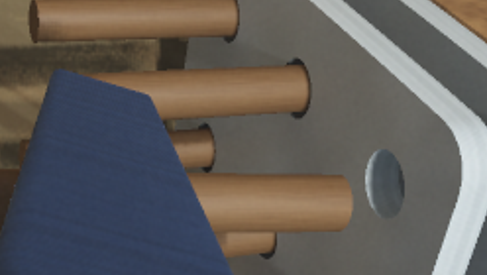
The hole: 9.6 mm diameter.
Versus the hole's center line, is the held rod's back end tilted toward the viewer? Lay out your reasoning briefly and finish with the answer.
Tip at (338, 203)
30 mm back along its center line: (113, 202)
If it were straight, that would be at (116, 226)
The difference has a component of 2.1 px away from the viewer
At about 2.55 px/mm, that's 2.1 / 2.55 = 0.8 mm
Its back end leans asin(0.8 / 30) = 2° that way, so its tip points toward the viewer
So: No

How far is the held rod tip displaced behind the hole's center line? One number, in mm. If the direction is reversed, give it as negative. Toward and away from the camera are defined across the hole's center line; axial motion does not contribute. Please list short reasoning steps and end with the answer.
Tip at (338, 203), hole at (384, 184)
Gap along the axis ≈ 8.8 mm
Pushed straight in, it lands at (394, 196)
Its miss has a component of 8.8 px toward the viewer
Scale that way ≈ 4.08 px/mm
Offset = 8.8 / 4.08 = 2.2 mm
So: -2.2

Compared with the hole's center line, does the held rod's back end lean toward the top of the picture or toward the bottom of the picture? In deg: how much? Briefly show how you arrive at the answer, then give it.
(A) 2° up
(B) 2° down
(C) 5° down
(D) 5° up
Tip at (338, 203)
30 mm back along its center line: (113, 202)
If it were straight, that would be at (116, 226)
The difference has a component of 24.0 px toward the top of the picture
At about 8.49 px/mm, that's 24.0 / 8.49 = 2.8 mm
Its back end leans asin(2.8 / 30) = 5° that way, so its tip points toward the bottom of the picture
So: D

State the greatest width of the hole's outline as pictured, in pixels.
71

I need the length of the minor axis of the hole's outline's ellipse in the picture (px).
38

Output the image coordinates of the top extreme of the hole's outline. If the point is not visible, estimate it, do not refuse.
(380, 149)

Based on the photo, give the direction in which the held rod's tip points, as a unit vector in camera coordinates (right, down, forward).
[0.96, 0.04, 0.28]
